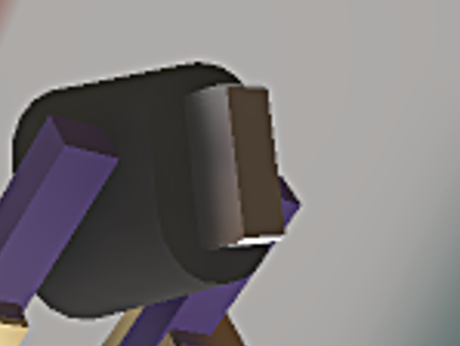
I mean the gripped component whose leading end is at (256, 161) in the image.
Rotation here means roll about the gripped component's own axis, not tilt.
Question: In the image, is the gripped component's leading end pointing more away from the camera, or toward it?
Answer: toward

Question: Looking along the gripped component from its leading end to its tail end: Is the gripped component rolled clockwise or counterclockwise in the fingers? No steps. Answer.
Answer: counterclockwise
